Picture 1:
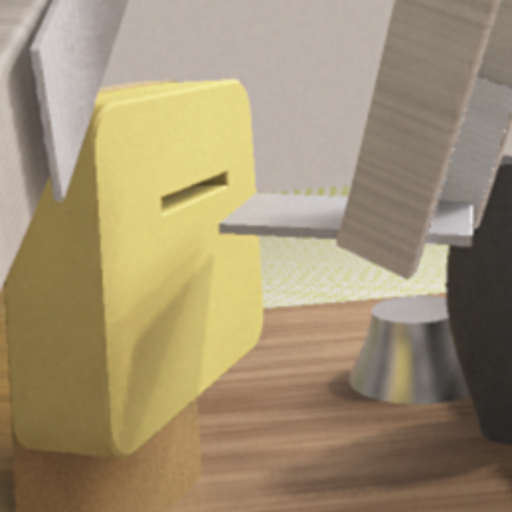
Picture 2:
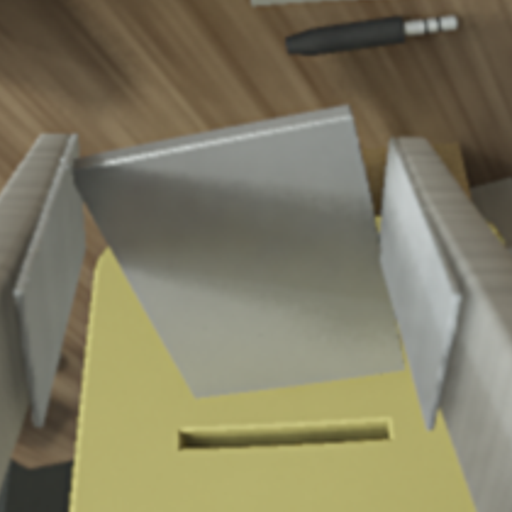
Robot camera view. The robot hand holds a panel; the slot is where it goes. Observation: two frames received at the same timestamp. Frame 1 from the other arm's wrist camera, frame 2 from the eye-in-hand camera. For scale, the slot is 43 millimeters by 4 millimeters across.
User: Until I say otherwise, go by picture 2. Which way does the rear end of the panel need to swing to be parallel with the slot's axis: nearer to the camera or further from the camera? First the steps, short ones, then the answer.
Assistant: If it were straight, the panel would be seen about 28° from end-on
It's seen about 34° from end-on
Its rear end leans 34 - 28 = 6° further from the camera, so its tip points nearer to the camera
So: nearer
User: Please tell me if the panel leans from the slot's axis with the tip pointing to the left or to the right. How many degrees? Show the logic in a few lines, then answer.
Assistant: Tip at [298, 380]
50 mm back along its center line: [231, 207]
If it were straight, that would be at [283, 220]
The difference has a component of 50.5 px to the left
At about 6.7 px/mm, that's 50.5 / 6.7 = 7.5 mm
Its rear end leans asin(7.5 / 50) = 9° that way, so its tip points to the right
So: 9° right
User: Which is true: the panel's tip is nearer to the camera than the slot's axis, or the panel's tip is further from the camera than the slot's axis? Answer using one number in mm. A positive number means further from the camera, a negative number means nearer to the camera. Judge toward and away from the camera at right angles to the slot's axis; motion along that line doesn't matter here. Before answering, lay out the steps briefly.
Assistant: Picture 2: tip at [298, 380], slot at [285, 434]
Picture 1: tip at [238, 212], slot at [197, 191]
Let g be the gap along the axis, d the offset away from picture 2's camera, and s the offset to the right in picture 2
s ≈ 3.8 mm
In picture 2 it looks 10.2 mm out along the axis: 0.41 g + 0.91 d - 0.02 s = 10.2
In picture 1 it looks 11.5 mm out along the axis: 0.9 g + 0.11 d - 0.43 s = 11.5
Solving: g = 14.0 mm, d = 5.0 mm
So: 5.0
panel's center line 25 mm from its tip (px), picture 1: [325, 215]
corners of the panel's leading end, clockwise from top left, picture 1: [218, 223], [255, 193], [255, 202], [218, 233]
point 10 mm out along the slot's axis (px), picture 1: [228, 191]
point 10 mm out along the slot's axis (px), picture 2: [282, 413]
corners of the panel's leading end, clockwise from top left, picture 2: [195, 387], [404, 359], [405, 370], [195, 399]
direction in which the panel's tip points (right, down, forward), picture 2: [0.28, 0.66, 0.70]
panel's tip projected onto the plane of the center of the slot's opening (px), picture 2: [301, 411]
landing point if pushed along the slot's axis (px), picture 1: [193, 212]
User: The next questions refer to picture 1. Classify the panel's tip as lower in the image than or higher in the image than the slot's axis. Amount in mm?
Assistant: 5.7 mm lower
